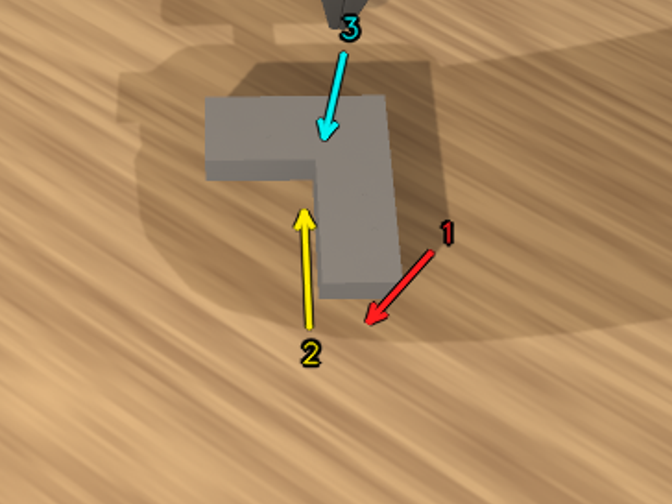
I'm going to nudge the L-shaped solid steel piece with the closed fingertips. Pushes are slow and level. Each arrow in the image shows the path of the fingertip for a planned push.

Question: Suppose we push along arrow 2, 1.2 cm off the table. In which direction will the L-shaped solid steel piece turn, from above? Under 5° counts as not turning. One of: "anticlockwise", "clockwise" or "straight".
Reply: straight
